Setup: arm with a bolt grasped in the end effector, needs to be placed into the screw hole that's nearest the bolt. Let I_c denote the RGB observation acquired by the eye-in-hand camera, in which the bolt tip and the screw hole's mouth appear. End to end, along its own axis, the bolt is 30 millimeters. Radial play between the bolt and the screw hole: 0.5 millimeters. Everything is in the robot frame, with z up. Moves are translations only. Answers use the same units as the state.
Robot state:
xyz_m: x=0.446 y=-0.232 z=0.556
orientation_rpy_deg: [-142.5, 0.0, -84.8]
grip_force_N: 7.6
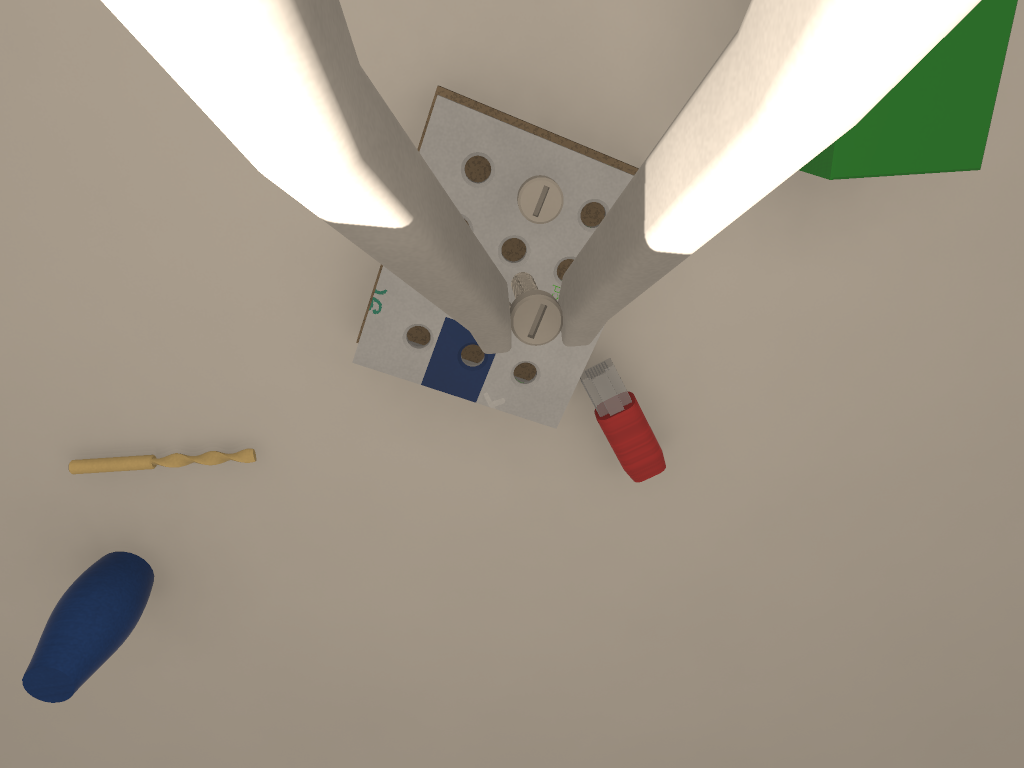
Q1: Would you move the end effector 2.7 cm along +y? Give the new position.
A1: x=0.446 y=-0.205 z=0.556

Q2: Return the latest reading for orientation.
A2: [-142.5, 0.0, -84.8]
